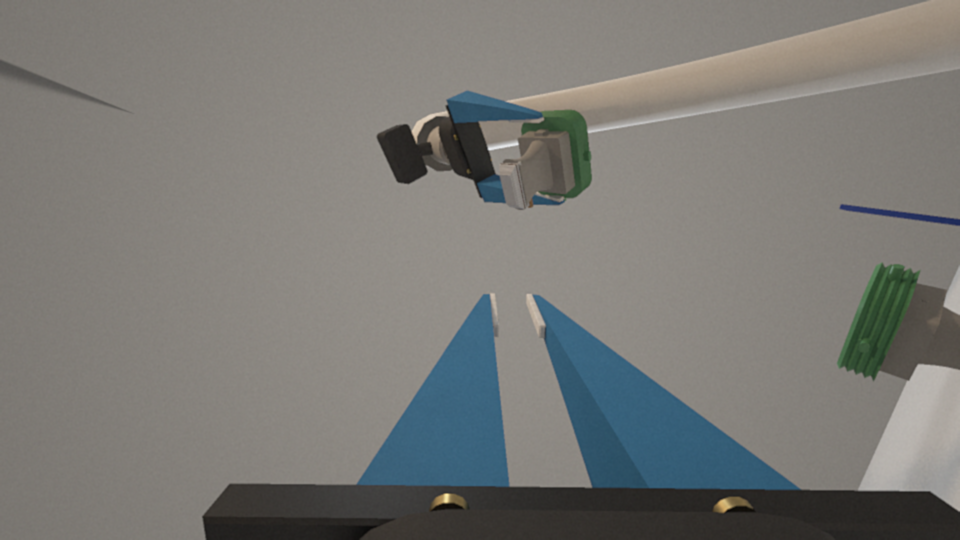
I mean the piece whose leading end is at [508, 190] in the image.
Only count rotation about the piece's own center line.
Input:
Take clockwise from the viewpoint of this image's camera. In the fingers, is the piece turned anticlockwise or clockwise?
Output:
Clockwise

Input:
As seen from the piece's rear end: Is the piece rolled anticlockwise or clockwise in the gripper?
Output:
Anticlockwise
